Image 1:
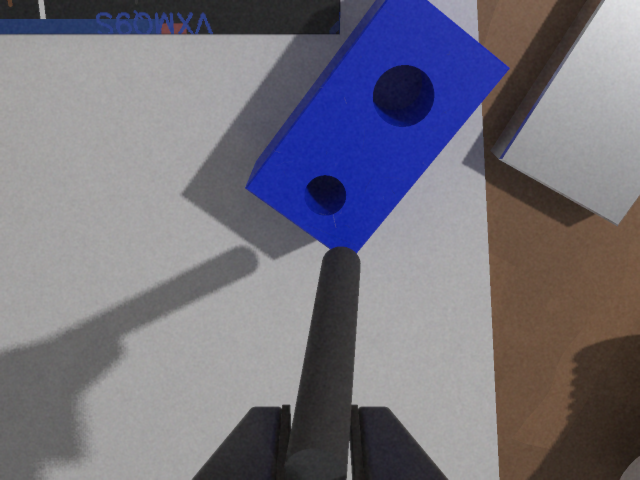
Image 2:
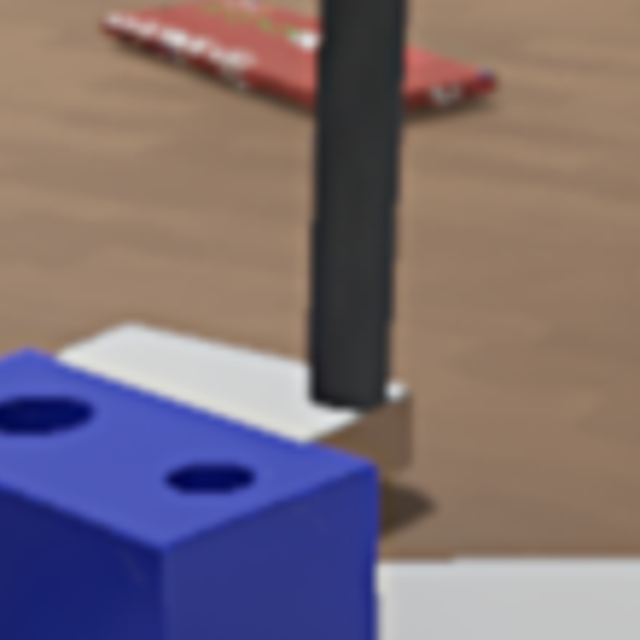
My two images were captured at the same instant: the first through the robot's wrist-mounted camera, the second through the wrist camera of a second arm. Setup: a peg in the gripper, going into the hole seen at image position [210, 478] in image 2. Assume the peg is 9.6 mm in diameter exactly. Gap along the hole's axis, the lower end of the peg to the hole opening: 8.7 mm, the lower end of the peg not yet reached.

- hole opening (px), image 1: (325, 195)
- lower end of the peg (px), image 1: (341, 264)
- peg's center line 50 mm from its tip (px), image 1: (327, 377)
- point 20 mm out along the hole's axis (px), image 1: (324, 220)
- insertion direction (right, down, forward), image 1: [0.01, -0.33, 0.94]
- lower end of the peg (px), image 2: (347, 396)
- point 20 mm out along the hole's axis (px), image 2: (204, 308)
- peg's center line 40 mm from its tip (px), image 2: (361, 45)
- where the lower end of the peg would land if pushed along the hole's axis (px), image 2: (348, 469)
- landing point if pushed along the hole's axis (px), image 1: (340, 252)

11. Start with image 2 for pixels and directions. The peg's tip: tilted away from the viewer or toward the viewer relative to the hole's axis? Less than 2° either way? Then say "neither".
away

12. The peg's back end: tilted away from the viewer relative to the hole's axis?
no

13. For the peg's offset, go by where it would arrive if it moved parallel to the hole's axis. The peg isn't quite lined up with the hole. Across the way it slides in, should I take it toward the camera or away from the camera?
toward

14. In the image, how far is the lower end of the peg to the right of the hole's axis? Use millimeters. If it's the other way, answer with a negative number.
15.5

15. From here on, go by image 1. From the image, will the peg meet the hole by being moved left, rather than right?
Yes

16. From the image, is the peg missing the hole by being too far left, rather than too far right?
No
